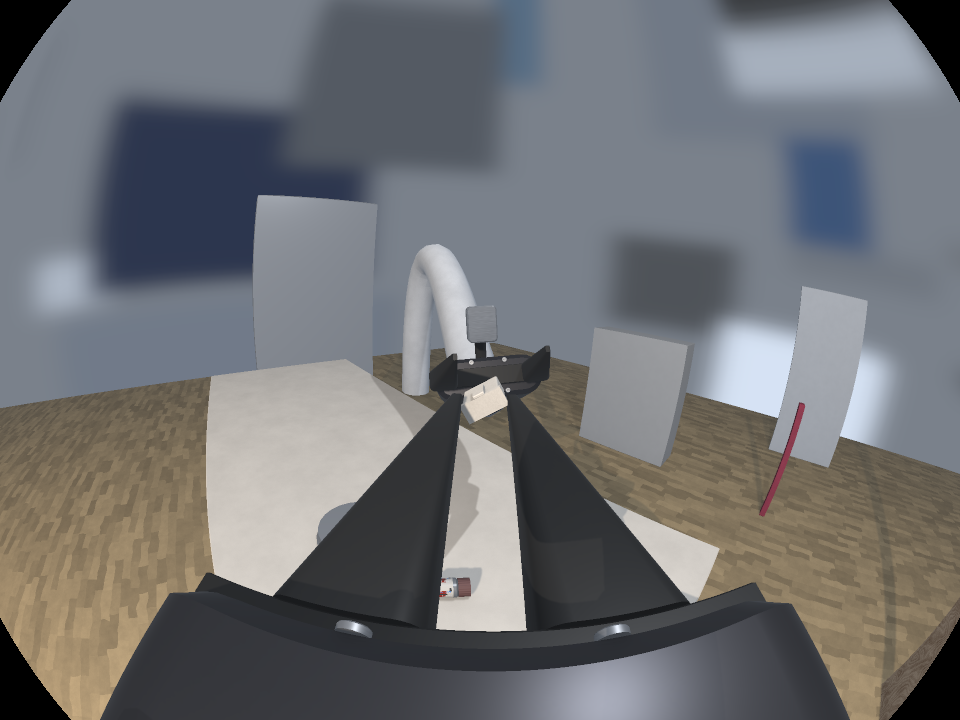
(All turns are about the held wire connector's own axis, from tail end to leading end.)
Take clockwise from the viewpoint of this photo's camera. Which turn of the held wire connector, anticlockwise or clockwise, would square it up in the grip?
clockwise
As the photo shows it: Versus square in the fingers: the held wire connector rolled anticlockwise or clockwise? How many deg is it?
29° anticlockwise
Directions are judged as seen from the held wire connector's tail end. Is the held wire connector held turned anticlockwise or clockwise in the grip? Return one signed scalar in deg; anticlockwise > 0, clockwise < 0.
29
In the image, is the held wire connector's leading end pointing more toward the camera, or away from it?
away
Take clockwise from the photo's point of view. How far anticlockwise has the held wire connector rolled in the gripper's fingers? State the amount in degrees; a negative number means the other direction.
29
